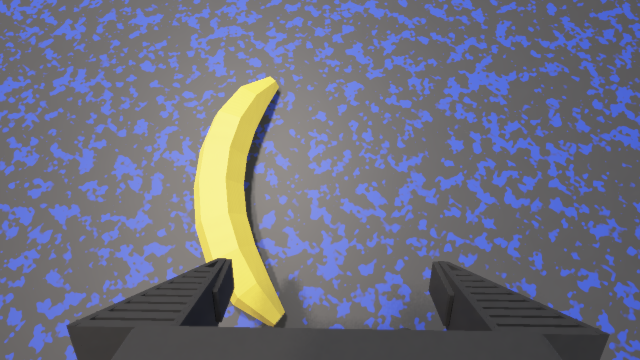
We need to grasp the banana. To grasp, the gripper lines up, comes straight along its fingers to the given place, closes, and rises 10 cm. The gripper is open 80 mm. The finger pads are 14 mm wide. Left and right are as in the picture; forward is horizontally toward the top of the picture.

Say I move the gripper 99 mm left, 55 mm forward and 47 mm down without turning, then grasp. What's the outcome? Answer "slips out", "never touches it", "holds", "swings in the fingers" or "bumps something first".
bumps something first

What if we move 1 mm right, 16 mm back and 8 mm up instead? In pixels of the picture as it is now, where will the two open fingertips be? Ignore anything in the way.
[228, 317] and [445, 320]

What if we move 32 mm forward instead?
[239, 198] and [422, 200]
